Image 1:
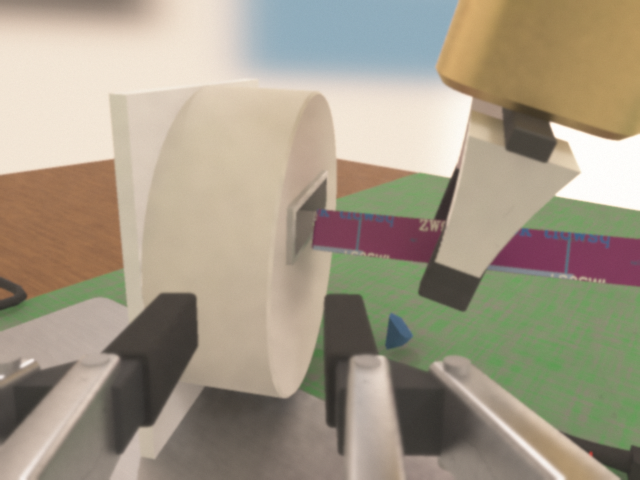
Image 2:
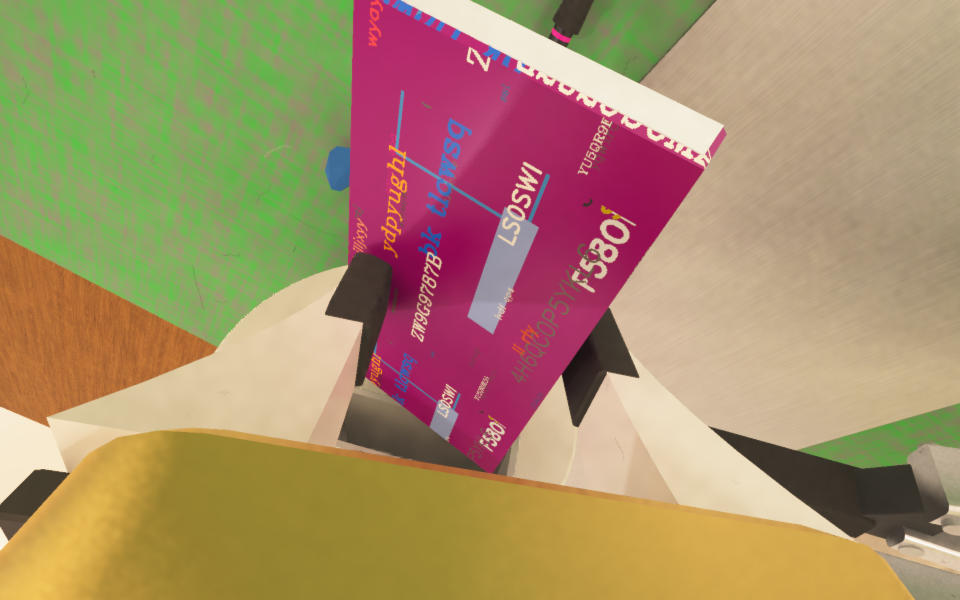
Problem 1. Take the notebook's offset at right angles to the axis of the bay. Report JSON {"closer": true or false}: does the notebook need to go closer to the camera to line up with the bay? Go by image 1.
{"closer": true}

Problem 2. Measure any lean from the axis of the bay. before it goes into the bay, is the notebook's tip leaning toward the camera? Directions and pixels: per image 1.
no

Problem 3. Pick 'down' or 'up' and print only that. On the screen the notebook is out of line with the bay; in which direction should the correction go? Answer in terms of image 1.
up

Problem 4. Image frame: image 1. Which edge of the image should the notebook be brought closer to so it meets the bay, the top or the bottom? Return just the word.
top
